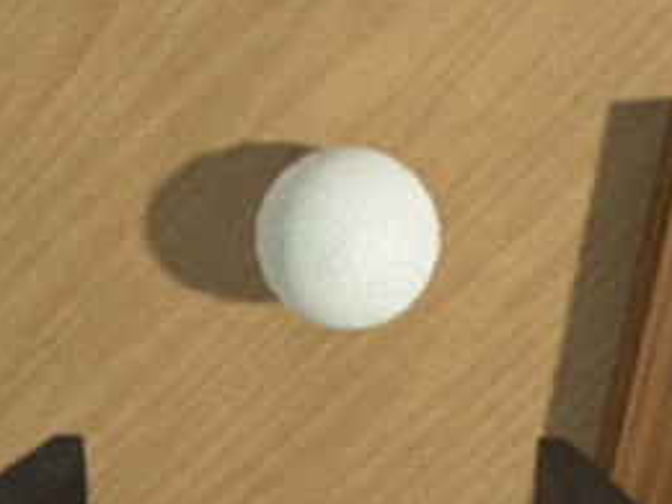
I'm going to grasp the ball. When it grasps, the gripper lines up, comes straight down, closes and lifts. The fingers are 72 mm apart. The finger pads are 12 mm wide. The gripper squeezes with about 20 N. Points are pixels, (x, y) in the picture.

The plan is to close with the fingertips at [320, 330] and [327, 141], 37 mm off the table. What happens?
It's held firmly, and lifts cleanly.
